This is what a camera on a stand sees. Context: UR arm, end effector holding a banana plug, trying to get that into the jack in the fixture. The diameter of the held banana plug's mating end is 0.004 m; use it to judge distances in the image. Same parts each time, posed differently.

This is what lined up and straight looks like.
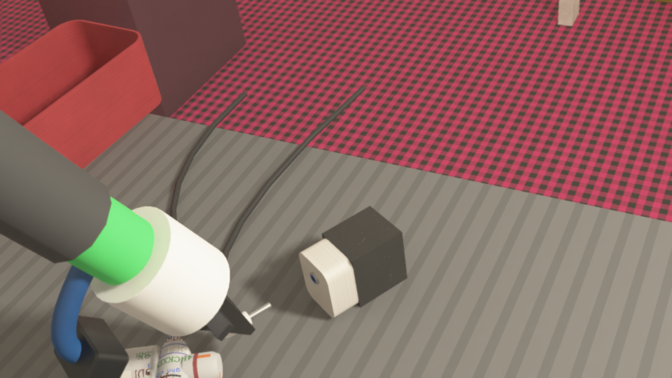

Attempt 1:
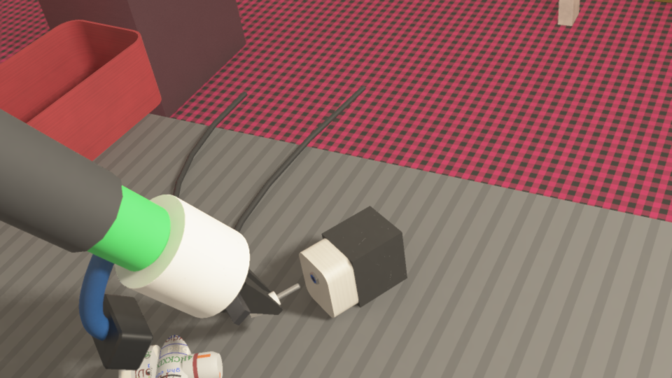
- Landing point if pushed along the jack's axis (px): [312, 277]
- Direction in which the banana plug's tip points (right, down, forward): [0.86, -0.46, 0.20]
